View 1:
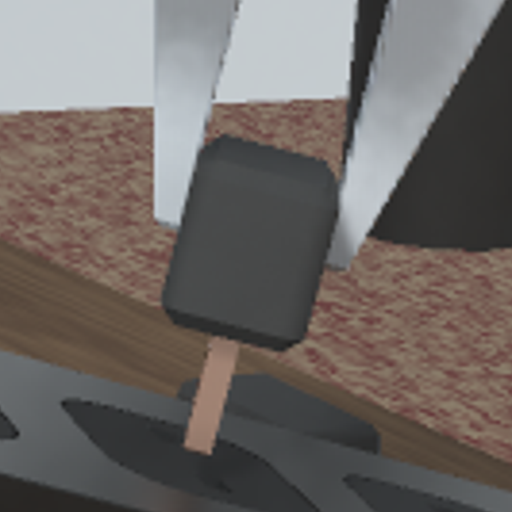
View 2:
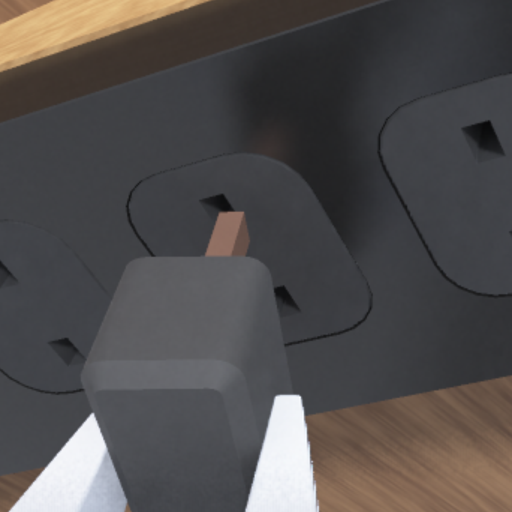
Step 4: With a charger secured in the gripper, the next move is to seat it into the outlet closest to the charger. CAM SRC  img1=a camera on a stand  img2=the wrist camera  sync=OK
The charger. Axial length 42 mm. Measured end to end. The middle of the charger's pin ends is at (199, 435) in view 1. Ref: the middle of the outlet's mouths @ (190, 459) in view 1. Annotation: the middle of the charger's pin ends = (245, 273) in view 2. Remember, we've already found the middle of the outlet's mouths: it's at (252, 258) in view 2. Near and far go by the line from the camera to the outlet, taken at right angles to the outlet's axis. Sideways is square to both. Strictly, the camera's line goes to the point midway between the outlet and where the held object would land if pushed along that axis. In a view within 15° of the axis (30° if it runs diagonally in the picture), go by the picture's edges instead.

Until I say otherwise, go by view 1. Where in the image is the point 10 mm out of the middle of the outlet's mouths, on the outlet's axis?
(212, 396)
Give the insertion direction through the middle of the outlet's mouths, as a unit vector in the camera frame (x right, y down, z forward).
[-0.34, 0.93, 0.16]
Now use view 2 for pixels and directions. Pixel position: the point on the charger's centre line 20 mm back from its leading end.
(221, 362)
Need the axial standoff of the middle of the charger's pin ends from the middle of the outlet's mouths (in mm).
3.8
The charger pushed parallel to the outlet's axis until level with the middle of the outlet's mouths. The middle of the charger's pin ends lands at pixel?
(251, 258)
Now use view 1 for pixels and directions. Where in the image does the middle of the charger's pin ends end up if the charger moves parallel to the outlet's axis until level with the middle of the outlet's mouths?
(190, 459)
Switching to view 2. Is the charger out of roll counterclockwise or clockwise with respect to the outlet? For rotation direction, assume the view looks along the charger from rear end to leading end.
clockwise
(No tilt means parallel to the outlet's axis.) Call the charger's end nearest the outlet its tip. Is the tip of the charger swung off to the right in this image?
No.
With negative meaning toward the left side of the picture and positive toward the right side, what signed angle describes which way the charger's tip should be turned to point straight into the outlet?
+5°
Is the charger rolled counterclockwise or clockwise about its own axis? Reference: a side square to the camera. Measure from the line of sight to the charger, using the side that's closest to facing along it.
counterclockwise
